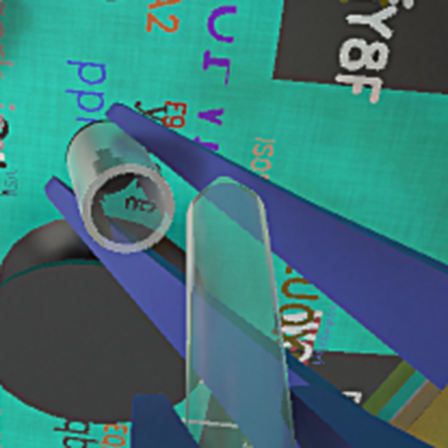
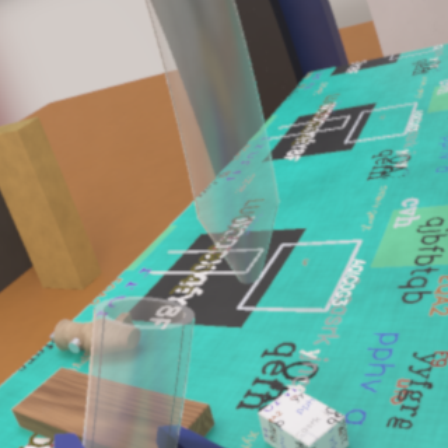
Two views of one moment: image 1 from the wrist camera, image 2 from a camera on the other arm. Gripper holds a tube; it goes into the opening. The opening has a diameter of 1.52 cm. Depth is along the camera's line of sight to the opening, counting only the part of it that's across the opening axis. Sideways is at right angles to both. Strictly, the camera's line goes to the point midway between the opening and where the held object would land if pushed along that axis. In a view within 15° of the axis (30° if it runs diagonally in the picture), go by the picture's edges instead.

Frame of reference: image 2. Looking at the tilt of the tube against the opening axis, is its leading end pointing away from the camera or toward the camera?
Away

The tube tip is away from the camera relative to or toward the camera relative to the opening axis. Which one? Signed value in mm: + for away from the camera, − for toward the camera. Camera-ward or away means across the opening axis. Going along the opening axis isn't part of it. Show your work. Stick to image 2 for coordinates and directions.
Image 2: leading end at (250, 279), opening at (144, 311)
Image 1: leading end at (223, 184), opening at (128, 208)
Let g be the gap along the axis, d the offset away from image 2's camera, and s the offset to the right in image 2
s ≈ 18.6 mm
In image 2 it looks 6.6 mm out along the axis: 0.95 g + 0.31 d - 0.03 s = 6.6
In image 1 it looks 3.6 mm out along the axis: 0.32 g - 0.95 d - 0.03 s = 3.6
Solving: g = 8.1 mm, d = -1.7 mm
Answer: -1.7
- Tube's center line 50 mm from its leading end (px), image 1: (234, 340)
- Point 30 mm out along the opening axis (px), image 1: (151, 258)
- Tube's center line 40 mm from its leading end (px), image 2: (203, 49)
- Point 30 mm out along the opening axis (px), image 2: (153, 146)
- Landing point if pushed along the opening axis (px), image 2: (245, 322)
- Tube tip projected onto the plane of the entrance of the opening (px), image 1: (214, 174)

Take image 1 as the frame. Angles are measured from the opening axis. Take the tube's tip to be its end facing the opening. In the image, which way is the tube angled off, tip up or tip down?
Tip up

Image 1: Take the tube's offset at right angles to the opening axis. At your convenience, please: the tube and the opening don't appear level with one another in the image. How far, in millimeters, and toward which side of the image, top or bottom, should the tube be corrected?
Toward the bottom, 7.0 mm
